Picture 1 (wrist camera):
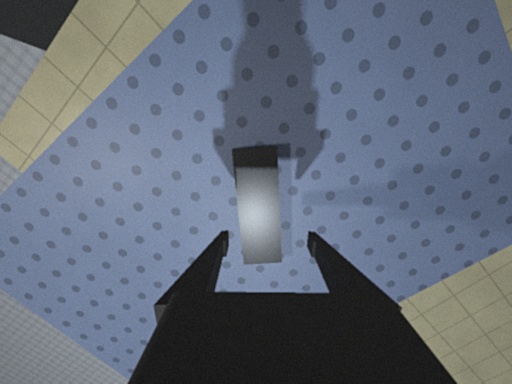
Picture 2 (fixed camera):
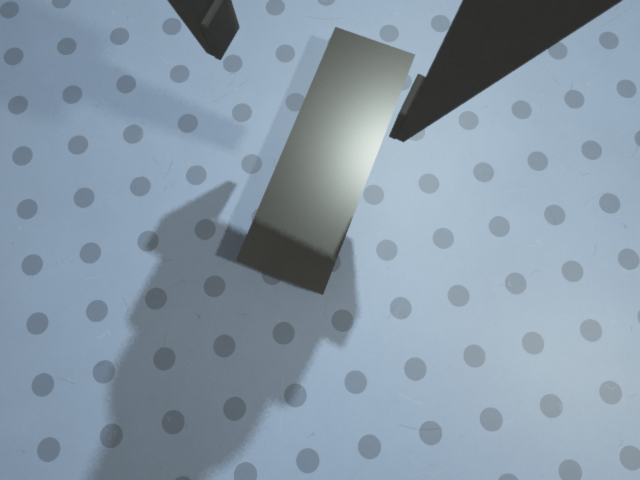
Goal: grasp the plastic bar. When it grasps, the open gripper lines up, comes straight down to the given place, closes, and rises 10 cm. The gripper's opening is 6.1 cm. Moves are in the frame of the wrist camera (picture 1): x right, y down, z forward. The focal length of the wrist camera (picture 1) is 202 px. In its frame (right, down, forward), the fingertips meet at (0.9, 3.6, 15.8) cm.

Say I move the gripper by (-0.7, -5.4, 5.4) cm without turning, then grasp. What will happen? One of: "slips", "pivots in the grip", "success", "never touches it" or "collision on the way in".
success

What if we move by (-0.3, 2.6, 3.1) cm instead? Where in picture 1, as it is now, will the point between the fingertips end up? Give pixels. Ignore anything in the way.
(262, 258)

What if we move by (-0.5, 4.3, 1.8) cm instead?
(261, 283)

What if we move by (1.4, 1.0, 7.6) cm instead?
(276, 231)

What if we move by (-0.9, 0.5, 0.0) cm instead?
(256, 244)
